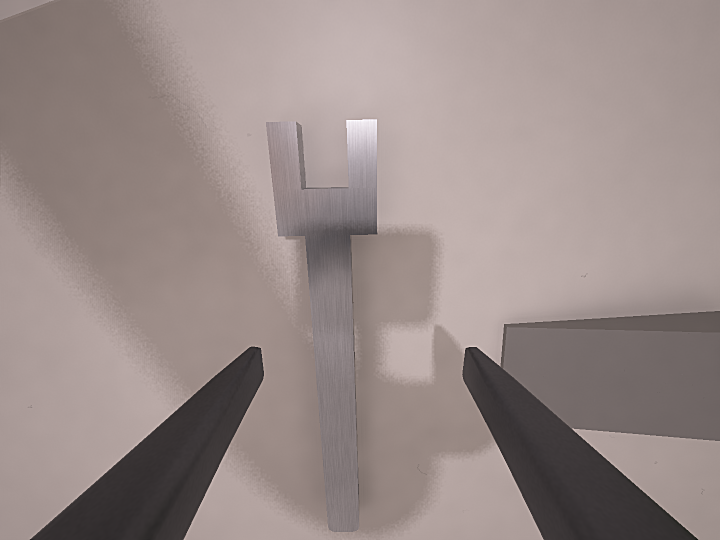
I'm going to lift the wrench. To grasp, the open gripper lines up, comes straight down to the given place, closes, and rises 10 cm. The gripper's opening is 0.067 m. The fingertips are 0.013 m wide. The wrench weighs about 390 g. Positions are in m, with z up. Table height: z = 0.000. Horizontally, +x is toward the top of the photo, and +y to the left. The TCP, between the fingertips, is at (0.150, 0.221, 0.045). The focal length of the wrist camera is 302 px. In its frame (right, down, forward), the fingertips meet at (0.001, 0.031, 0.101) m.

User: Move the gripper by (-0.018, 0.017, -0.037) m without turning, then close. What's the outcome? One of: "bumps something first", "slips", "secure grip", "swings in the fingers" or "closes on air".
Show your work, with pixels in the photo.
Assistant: Open fingertips: (254, 346) and (396, 346)
Their height above the table: 0.008 m
Way in: clear.
The fingers overlap it by 0.003 m from their tips.
Width at the pads: 0.017 m
Once gripped, the pads press on it head-on.
Weight: about 390 g
Center of mass: (335, 350), 0.004 m horizontally from the middle of where it's gripped
The pads can hold that.
Answer: secure grip

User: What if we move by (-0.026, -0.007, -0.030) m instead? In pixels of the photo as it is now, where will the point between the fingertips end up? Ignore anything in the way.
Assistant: (378, 369)

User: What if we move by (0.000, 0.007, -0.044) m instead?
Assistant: (347, 305)

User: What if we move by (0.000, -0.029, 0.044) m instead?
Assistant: (511, 496)
